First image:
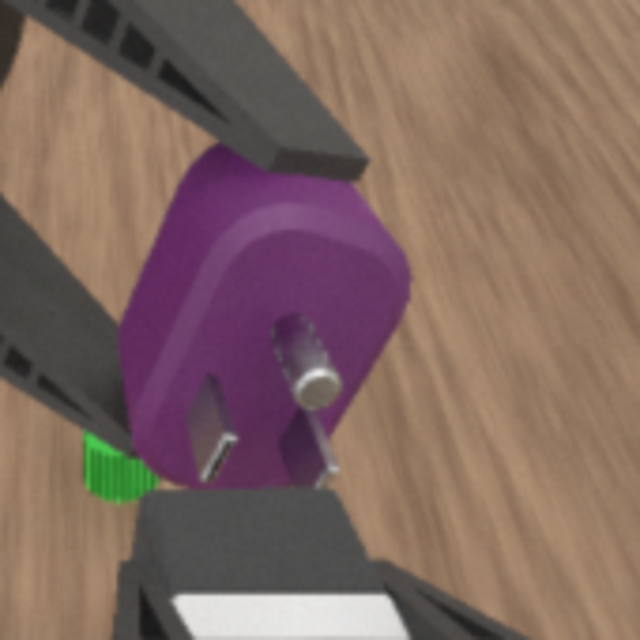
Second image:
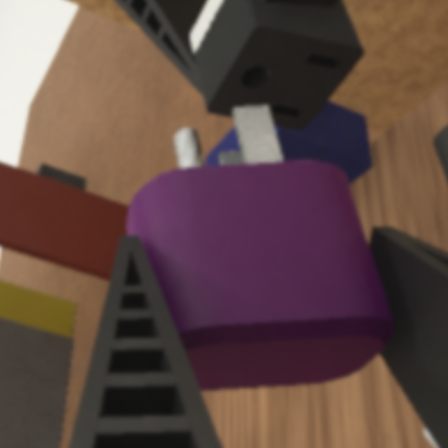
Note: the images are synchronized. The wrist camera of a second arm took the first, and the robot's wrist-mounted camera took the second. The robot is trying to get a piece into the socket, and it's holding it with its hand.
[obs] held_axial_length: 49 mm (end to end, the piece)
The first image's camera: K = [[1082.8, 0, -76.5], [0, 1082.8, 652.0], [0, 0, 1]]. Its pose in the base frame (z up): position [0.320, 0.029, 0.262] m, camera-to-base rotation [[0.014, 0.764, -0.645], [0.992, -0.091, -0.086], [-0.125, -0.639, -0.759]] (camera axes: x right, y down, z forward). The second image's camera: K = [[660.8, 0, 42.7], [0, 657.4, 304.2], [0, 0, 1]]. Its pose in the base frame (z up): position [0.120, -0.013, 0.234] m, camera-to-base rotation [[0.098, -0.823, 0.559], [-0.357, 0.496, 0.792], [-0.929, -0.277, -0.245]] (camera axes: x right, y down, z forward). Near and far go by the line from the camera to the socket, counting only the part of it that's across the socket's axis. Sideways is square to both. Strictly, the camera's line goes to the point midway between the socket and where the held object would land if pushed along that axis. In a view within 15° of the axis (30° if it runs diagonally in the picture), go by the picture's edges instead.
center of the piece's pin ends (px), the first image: (291, 438)
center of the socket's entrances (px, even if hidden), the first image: (221, 576)
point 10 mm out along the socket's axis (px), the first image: (204, 524)
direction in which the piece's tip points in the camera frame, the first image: [-0.07, 0.64, -0.77]
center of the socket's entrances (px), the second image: (282, 82)
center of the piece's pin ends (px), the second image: (215, 132)
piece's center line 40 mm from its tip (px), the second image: (255, 314)
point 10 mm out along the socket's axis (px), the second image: (293, 118)
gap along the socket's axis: 9.2 mm
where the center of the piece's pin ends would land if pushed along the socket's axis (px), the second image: (208, 100)
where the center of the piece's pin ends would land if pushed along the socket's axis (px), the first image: (313, 484)

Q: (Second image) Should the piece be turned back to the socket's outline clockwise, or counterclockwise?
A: clockwise

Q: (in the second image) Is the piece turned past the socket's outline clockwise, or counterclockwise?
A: counterclockwise

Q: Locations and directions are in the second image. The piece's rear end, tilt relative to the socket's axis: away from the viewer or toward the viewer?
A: away

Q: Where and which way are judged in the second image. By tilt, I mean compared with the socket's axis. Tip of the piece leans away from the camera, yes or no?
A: No

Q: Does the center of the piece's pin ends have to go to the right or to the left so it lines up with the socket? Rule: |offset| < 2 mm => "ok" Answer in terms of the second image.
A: right

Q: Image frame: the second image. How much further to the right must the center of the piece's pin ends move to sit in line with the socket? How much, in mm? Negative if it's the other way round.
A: 14.3
